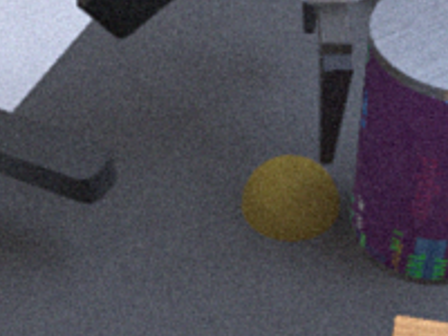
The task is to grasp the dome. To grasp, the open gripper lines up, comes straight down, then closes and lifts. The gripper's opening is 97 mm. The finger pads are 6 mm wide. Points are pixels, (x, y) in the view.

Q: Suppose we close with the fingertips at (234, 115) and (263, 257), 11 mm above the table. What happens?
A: A finger catches its edge, and pushes it aside.
